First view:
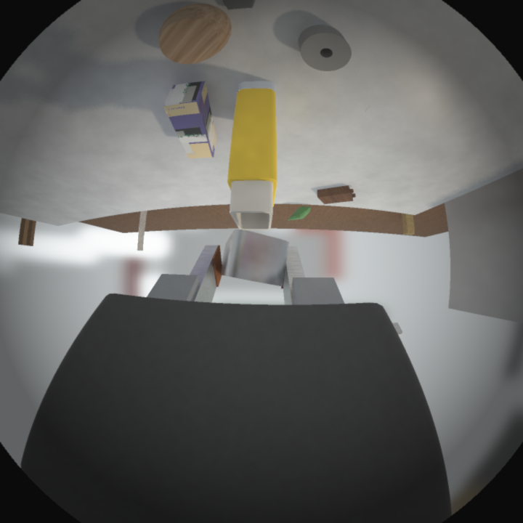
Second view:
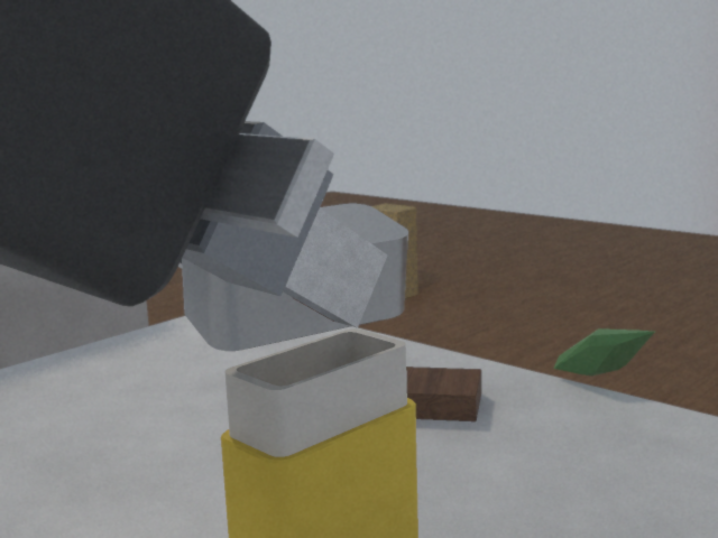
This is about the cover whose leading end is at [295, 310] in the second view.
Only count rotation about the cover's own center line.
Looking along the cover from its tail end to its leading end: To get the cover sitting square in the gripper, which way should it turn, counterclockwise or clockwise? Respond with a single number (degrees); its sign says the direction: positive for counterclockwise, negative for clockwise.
16
